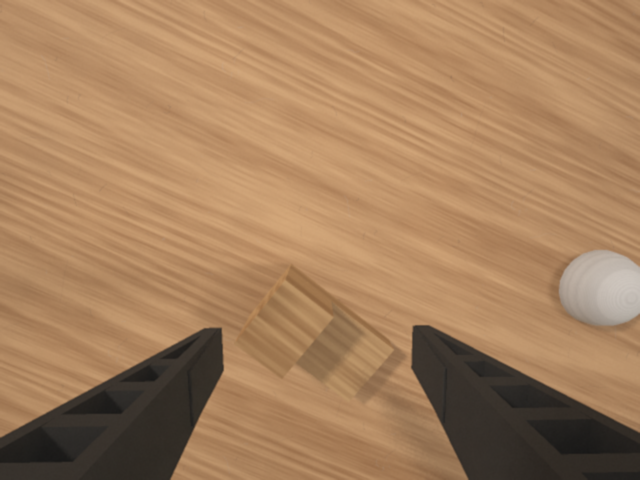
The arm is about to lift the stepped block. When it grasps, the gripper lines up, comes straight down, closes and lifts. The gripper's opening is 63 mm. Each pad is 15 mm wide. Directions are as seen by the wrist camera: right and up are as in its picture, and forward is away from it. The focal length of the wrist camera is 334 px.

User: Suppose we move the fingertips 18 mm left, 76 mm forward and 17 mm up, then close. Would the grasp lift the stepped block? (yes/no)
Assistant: no

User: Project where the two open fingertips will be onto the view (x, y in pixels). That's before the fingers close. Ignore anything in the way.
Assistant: [230, 274] and [343, 273]
